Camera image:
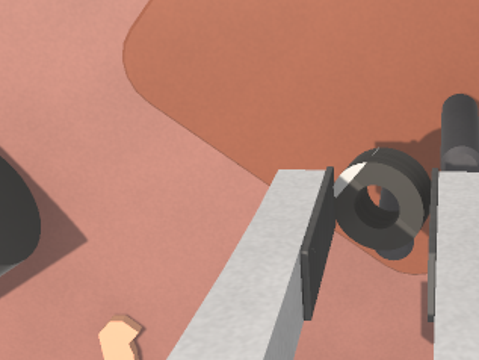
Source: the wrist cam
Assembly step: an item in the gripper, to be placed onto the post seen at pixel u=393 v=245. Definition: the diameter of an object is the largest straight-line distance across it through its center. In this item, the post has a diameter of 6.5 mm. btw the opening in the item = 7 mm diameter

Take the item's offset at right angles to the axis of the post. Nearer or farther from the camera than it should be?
nearer
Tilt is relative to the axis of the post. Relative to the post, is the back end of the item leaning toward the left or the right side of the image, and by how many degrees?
Toward the left side, 14 degrees
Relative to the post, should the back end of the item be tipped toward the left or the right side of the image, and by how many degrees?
Toward the right side, 14 degrees
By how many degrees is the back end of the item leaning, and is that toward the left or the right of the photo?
14°, toward the left.
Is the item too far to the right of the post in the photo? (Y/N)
N
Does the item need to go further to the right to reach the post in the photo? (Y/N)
Y
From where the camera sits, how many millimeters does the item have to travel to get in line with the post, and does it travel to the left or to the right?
1.7 mm, to the right
